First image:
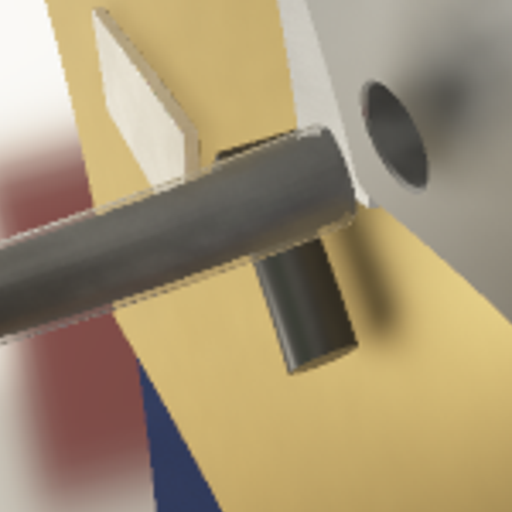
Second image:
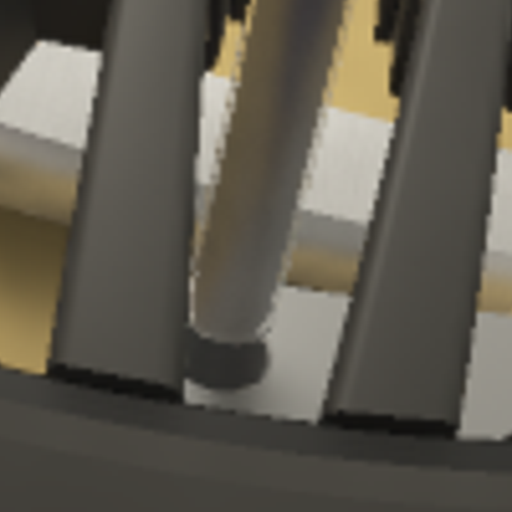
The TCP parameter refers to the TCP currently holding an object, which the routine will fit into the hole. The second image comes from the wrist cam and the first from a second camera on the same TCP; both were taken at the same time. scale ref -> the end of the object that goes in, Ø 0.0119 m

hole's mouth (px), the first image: (393, 137)
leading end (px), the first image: (339, 171)
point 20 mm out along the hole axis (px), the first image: (254, 217)
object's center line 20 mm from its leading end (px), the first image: (181, 232)
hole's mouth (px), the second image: (220, 351)
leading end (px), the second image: (227, 317)
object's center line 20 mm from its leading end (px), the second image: (254, 202)
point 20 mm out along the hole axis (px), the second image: (236, 260)
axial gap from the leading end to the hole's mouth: 8.5 mm
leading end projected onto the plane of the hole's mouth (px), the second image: (221, 354)
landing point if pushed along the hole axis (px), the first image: (395, 138)

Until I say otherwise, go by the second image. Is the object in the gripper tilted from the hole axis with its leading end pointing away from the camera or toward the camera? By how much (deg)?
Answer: 10 degrees toward

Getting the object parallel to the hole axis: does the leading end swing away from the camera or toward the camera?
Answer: away

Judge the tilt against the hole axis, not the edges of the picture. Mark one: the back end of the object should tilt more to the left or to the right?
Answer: left

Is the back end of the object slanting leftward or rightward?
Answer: It slants rightward.

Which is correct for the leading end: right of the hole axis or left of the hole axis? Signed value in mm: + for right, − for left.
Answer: +0.1

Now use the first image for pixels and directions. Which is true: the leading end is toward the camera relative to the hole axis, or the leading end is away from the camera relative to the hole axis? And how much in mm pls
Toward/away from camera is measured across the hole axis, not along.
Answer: 0.5 mm toward
